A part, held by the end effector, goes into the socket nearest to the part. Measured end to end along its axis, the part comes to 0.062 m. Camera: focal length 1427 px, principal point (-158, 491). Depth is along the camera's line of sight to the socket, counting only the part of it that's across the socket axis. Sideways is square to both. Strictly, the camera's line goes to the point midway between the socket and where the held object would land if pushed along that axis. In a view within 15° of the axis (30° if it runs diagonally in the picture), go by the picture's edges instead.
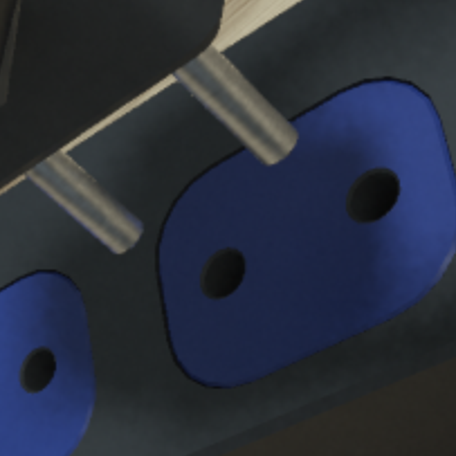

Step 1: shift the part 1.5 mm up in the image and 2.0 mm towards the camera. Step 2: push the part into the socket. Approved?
No. That move goes the wrong way. Swing the part's rear end 9.5° down in the image and 15.1° towards the camera, pivoting on its tip. Move the part 1.5 mm up in the image and 2.0 mm away from the camera. Then push it straight in.

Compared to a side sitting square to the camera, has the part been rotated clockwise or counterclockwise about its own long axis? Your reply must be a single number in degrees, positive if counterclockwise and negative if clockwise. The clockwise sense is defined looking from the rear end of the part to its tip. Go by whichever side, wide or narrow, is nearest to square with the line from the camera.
-29.9

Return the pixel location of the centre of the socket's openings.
(294, 236)

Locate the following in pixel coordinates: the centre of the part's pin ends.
(202, 196)

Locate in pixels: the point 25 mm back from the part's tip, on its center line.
(35, 40)

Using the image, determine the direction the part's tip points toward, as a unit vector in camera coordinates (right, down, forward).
[0.74, 0.49, 0.45]

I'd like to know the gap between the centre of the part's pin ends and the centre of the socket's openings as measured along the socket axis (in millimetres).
17.8 mm

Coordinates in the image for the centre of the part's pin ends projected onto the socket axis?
(198, 176)

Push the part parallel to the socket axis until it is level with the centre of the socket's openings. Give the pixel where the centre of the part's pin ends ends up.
(298, 254)
